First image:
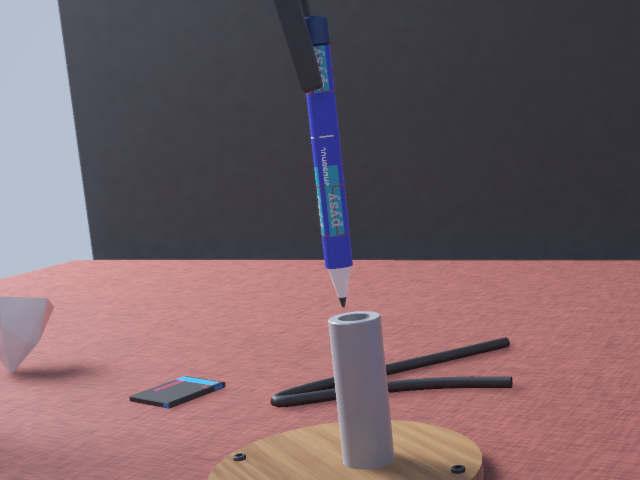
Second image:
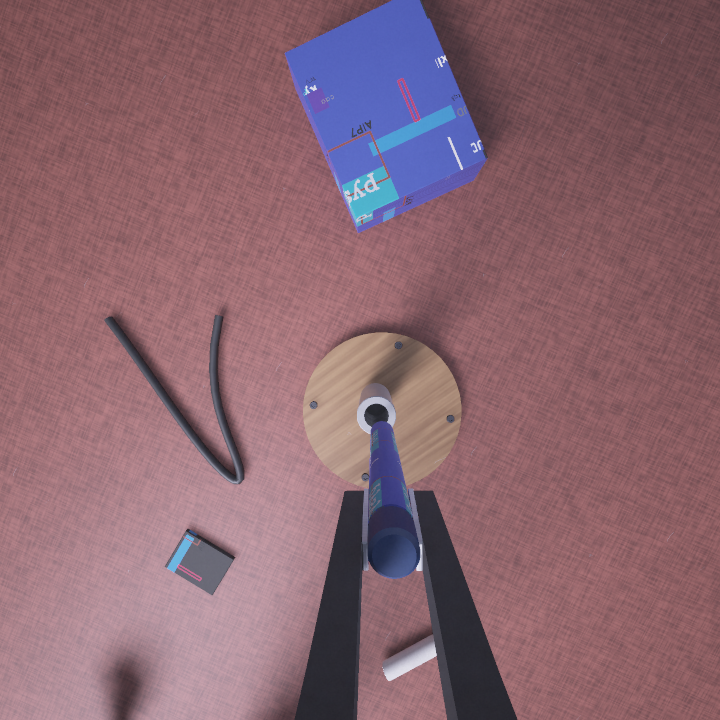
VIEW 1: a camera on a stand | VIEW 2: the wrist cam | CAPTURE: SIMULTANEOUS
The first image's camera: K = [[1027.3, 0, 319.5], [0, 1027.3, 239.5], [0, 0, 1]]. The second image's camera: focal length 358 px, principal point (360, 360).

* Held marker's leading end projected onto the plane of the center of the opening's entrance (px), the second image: (380, 422)
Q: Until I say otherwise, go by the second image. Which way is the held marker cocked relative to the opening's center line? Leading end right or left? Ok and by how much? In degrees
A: 0 degrees
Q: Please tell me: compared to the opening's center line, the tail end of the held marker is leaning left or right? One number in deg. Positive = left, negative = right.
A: 0
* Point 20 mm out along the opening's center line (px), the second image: (377, 424)
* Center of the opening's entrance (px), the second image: (376, 415)
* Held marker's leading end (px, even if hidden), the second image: (381, 424)
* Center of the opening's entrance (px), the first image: (354, 317)
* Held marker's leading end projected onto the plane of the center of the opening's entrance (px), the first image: (344, 319)
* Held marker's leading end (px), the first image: (343, 307)
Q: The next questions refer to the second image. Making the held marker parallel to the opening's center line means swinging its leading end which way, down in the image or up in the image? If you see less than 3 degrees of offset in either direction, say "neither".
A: neither
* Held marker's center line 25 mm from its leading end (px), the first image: (337, 246)
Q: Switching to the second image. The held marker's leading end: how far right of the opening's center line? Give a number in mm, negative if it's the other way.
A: 2.4
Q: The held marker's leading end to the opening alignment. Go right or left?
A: Left
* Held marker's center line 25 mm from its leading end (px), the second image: (382, 437)
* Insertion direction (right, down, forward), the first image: [0.10, 0.98, 0.14]
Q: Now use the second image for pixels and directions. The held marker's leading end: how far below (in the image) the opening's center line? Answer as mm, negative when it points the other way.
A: 3.6
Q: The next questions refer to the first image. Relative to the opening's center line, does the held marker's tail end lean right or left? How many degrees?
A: 0 degrees
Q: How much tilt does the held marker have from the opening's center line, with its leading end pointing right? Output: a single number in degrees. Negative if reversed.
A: 0
